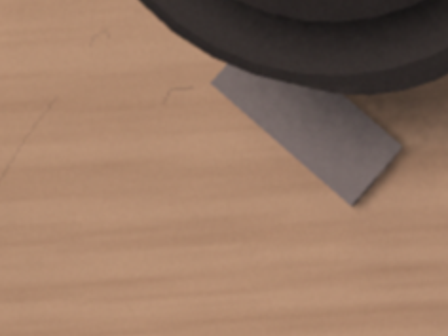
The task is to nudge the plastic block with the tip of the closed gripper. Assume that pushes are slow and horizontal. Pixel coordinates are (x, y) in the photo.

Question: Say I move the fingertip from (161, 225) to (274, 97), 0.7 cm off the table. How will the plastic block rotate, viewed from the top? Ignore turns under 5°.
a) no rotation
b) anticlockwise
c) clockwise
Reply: c
